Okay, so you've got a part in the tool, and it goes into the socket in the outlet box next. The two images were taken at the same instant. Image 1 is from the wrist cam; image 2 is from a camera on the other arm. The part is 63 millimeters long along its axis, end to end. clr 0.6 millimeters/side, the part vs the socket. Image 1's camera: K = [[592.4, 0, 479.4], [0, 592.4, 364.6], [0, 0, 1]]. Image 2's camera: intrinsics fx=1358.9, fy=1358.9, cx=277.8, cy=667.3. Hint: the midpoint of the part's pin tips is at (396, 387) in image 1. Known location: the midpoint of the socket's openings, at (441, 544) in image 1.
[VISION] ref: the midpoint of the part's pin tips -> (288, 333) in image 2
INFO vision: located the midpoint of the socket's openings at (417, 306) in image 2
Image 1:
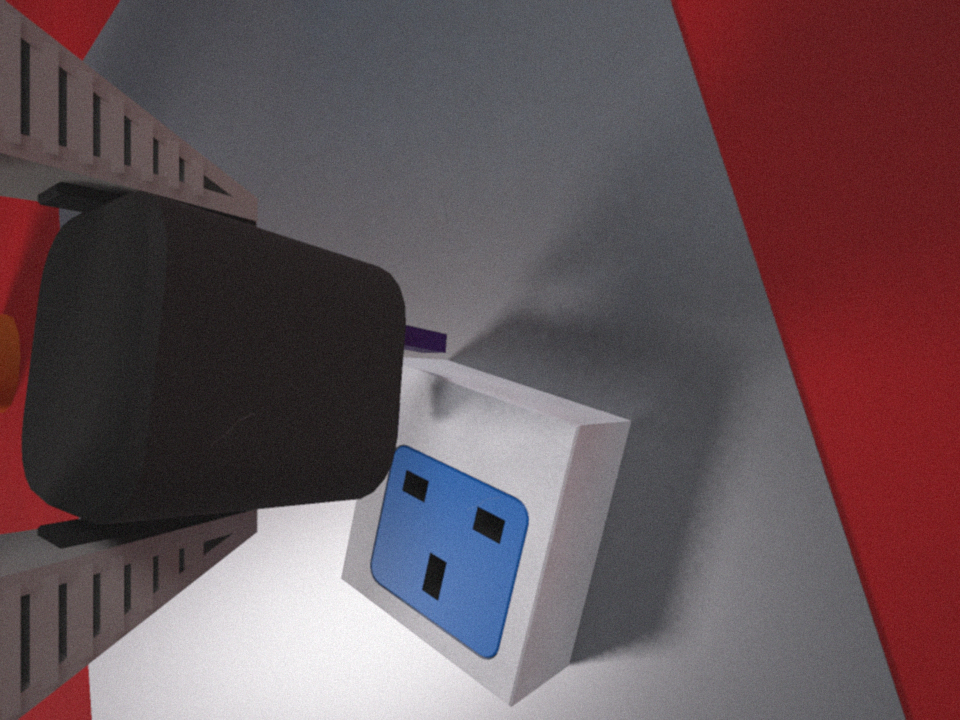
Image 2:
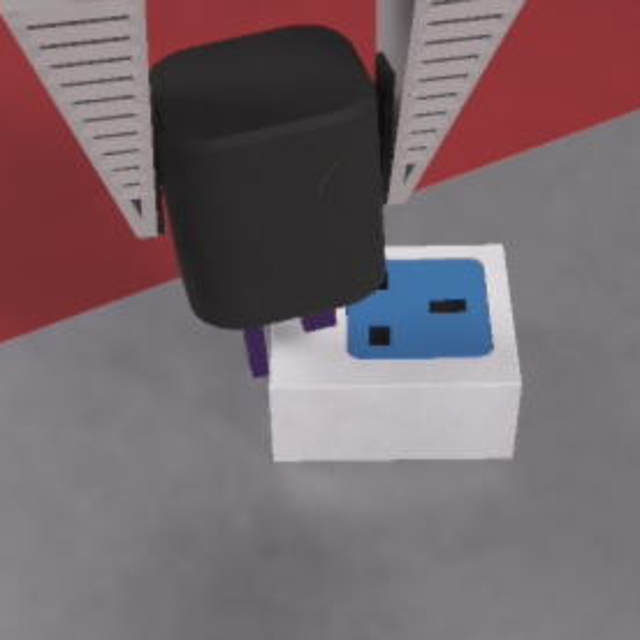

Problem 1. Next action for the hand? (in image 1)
Tilt the part's tail end 3.6° toward the bottom of the picture, pivoting on its leading end. Turn it 14.1° clockwise, as seen from its tail end. Shift the part 36 mm toward the bottom of the picture and 2 mm nearer to the camera. Then guide it straight in.
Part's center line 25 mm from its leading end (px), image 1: (303, 377)
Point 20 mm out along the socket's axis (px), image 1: (372, 565)
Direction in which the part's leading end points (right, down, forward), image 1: [0.60, 0.10, 0.79]
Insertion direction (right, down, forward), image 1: [0.62, 0.04, 0.78]
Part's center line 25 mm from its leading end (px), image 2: (276, 241)
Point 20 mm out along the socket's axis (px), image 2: (420, 236)
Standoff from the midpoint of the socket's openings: 6 mm
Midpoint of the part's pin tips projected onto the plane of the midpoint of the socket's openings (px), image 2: (289, 353)
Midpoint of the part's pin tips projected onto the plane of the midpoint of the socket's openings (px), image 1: (415, 387)
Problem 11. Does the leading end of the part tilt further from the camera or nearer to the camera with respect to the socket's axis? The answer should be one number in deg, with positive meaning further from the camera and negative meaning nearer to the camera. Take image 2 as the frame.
-0.1
